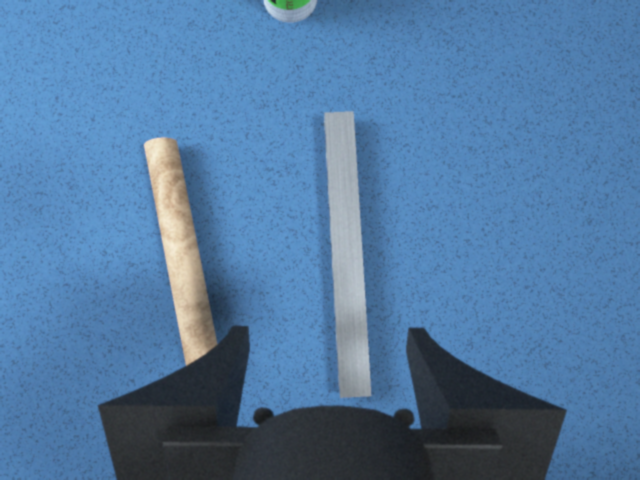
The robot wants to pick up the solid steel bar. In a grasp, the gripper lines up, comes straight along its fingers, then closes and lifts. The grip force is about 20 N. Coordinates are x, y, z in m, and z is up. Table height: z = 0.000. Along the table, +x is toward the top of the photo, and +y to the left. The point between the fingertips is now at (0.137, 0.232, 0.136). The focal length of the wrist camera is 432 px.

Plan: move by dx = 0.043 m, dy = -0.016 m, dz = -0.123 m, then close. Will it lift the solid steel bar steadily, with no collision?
Yes

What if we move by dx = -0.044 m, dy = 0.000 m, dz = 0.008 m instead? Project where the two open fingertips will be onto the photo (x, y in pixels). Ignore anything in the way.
(243, 466) and (414, 468)

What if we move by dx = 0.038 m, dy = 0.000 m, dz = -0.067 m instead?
(269, 252) and (380, 253)

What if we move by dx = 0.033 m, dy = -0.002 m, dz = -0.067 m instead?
(273, 260) and (384, 261)

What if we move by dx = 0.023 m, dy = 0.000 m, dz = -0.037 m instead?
(262, 277) and (389, 279)
